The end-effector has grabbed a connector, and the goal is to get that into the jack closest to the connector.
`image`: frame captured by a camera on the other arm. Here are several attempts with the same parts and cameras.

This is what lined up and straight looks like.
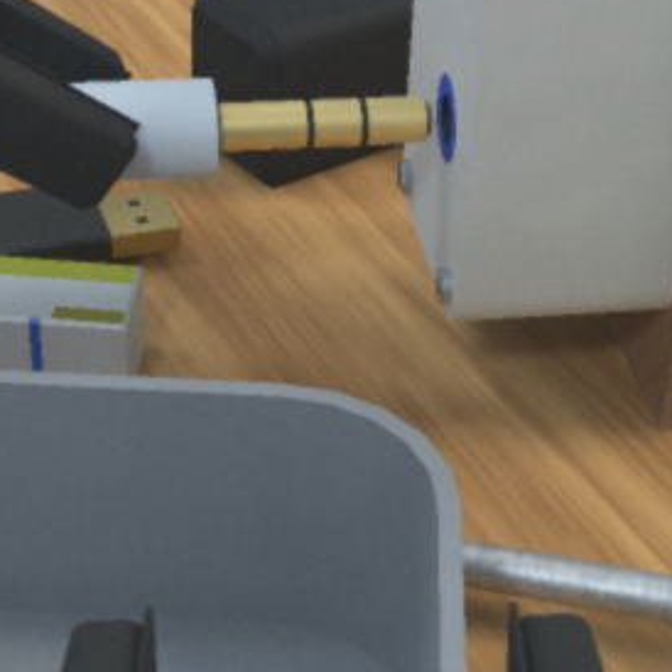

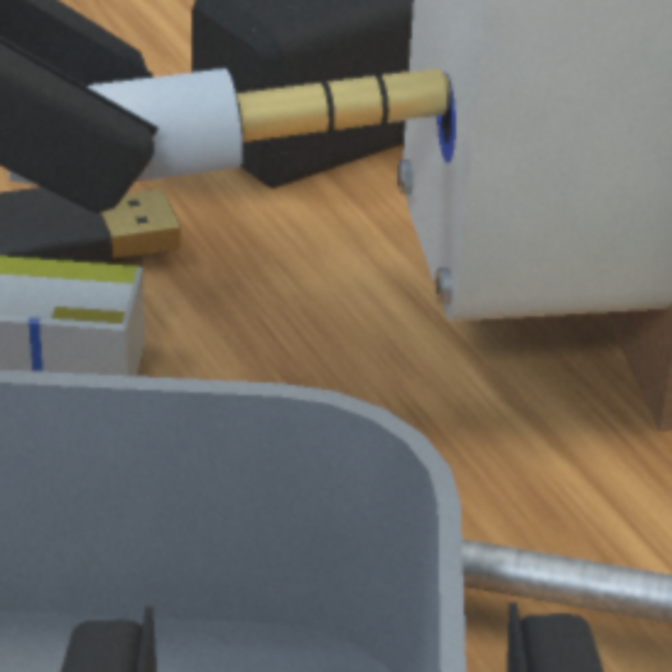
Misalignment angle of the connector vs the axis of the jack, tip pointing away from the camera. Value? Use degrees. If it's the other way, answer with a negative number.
2.3

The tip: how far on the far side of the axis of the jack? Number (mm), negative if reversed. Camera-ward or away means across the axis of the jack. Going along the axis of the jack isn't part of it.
-3

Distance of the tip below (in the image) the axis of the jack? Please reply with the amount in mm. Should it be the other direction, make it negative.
-4

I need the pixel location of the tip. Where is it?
(446, 91)

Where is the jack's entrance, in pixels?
(446, 118)

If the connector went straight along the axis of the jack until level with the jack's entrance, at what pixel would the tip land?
(449, 90)

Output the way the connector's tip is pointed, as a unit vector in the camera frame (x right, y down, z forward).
[0.97, -0.16, 0.20]

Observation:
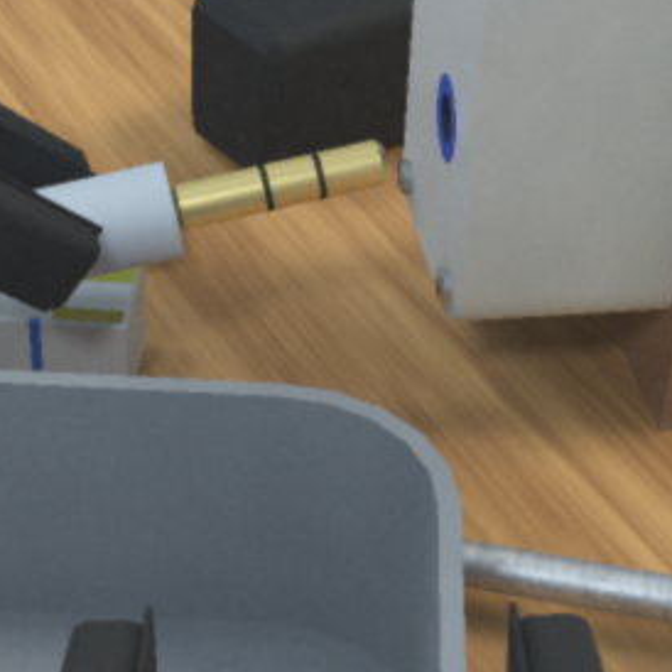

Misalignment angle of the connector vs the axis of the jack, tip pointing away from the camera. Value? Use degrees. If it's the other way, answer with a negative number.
-2.6

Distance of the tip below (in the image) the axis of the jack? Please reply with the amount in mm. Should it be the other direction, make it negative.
6

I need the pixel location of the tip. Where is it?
(385, 161)

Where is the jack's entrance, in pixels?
(446, 118)

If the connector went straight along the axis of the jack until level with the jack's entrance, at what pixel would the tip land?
(448, 158)

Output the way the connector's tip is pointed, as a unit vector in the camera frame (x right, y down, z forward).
[0.97, -0.24, 0.10]

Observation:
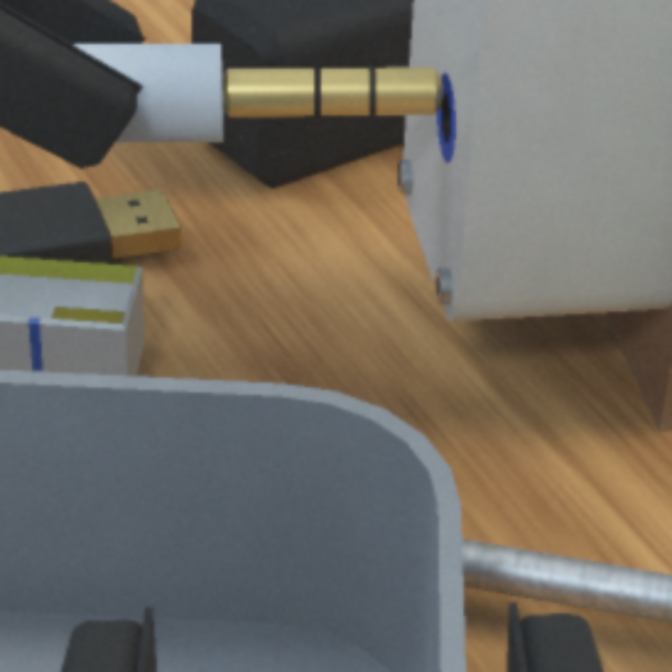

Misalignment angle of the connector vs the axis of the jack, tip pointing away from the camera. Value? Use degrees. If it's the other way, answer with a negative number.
-6.2

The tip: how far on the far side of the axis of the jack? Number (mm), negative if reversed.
-2

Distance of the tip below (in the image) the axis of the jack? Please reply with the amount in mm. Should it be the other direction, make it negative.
-4

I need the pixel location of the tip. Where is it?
(440, 91)

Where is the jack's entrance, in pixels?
(446, 118)

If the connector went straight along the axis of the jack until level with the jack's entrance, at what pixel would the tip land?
(448, 90)

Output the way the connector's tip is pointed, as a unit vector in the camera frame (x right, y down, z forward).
[1.00, -0.02, 0.08]
